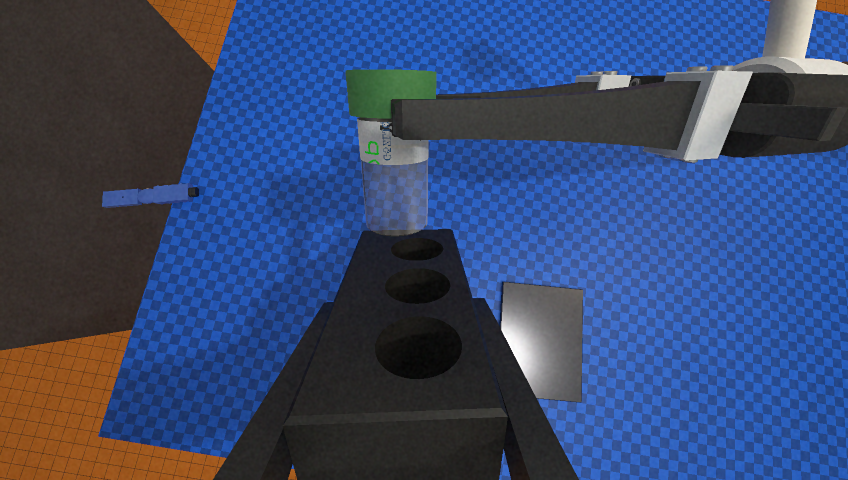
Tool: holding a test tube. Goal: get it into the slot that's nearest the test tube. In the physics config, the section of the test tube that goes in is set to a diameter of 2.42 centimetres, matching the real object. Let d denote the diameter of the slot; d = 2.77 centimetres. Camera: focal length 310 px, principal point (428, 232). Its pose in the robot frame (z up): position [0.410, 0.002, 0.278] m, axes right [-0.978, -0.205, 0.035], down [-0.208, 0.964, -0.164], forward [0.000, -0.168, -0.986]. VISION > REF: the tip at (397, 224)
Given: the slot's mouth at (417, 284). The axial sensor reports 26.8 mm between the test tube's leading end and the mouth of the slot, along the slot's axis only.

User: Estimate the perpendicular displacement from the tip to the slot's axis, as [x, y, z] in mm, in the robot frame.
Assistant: [-7.7, -0.8, 1.5]

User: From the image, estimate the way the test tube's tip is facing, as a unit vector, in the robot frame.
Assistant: [-0.18, 0.80, -0.57]

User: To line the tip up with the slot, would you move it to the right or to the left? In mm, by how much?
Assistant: Right, 7.6 mm

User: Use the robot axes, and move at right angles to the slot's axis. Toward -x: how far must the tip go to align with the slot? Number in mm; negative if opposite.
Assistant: 7.7

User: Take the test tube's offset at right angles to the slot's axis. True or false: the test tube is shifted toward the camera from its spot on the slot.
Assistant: False

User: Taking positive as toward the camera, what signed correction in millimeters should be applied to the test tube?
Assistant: +2.0 mm

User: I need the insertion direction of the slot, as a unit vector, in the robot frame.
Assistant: [-0.19, 0.82, -0.53]

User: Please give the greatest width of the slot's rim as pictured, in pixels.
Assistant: 65 px

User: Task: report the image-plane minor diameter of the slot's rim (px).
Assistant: 35 px

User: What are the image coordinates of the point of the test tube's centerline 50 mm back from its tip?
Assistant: (392, 84)

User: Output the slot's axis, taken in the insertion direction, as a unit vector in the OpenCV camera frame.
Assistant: [0.00, 0.92, 0.39]

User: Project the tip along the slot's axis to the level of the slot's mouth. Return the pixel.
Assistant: (399, 282)

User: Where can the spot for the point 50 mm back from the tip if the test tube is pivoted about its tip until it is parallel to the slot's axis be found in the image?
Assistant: (390, 84)
